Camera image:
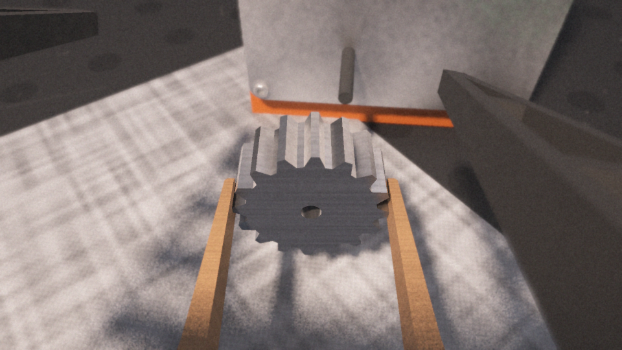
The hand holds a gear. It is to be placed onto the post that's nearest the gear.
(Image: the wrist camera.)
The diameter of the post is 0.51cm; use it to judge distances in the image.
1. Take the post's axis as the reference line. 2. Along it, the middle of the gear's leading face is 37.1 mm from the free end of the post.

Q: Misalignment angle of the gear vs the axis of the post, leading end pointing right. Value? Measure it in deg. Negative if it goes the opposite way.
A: -5
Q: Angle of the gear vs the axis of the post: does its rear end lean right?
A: Yes
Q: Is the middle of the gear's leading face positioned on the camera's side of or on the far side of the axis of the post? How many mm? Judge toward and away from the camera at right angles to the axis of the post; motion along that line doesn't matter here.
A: 3 mm to the camera's side
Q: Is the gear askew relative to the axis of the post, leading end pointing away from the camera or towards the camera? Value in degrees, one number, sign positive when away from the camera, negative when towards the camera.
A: 0
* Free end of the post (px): (345, 98)
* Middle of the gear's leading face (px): (310, 167)
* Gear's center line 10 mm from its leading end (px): (310, 195)
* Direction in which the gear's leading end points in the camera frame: [0.00, -0.74, 0.68]
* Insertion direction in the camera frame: [0.09, -0.73, 0.67]
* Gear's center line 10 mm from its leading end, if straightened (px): (307, 194)
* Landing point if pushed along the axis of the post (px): (321, 88)
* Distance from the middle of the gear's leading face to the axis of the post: 9 mm
